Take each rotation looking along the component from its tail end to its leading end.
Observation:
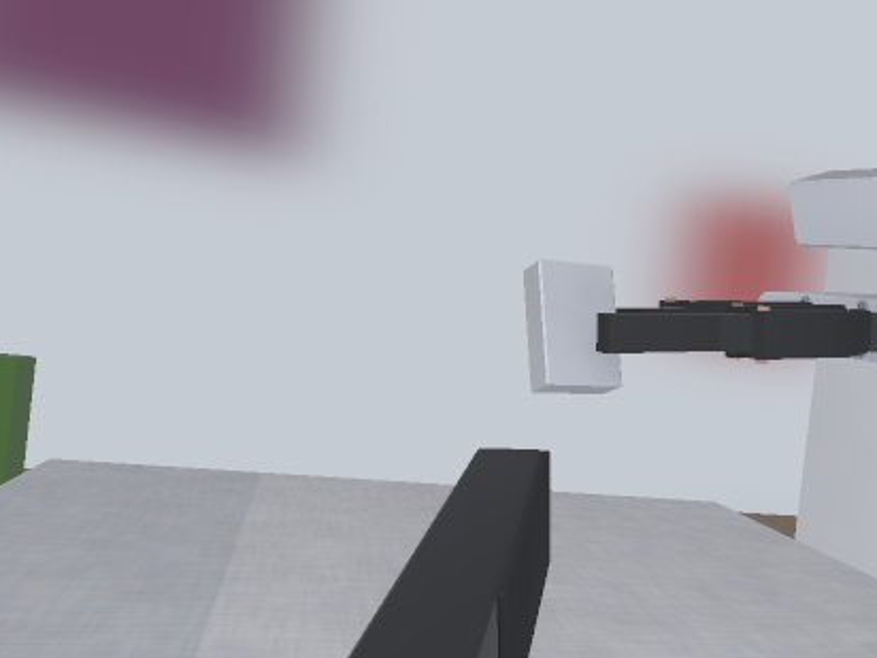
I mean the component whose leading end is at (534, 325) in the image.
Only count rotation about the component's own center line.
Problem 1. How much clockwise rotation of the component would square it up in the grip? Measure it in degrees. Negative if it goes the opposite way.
-19.2
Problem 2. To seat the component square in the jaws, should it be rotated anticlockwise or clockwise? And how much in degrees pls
Anticlockwise, 19.2°
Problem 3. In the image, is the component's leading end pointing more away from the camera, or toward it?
Toward
